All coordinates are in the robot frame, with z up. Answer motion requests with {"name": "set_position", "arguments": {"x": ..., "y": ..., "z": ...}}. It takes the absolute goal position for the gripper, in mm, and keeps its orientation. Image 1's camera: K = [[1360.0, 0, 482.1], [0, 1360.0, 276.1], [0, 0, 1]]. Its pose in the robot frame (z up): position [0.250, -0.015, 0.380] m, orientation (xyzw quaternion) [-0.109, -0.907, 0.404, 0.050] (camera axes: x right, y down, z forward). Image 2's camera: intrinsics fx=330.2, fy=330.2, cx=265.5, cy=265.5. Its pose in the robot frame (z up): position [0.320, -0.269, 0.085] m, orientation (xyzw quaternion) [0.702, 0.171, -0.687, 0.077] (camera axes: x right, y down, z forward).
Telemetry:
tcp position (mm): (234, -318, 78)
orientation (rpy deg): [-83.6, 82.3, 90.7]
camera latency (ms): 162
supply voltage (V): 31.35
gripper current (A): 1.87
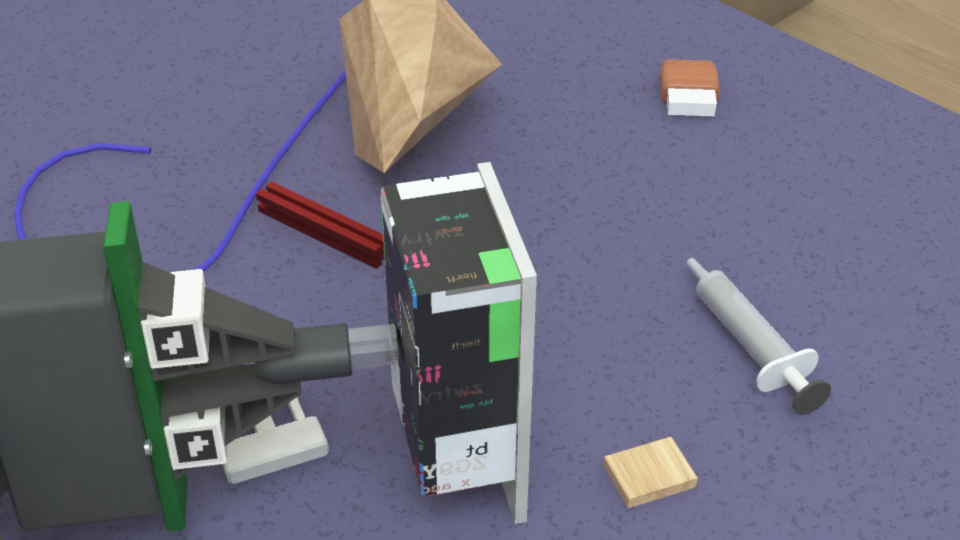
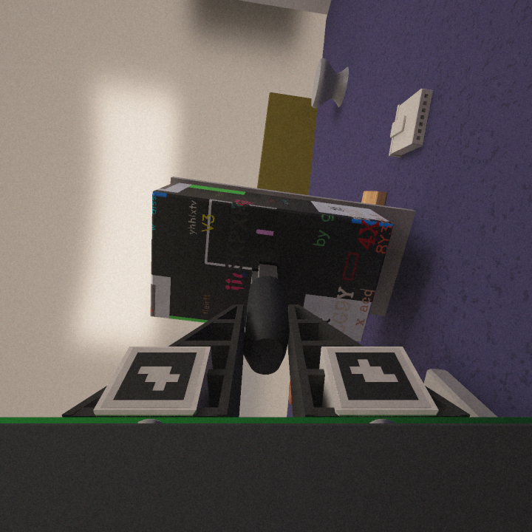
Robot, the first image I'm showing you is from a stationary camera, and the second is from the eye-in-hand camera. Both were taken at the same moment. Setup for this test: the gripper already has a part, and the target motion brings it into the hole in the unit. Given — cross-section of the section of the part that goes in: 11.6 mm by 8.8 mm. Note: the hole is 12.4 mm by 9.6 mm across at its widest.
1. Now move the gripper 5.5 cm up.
{"name": "set_position", "arguments": {"x": 234, "y": -318, "z": 133}}
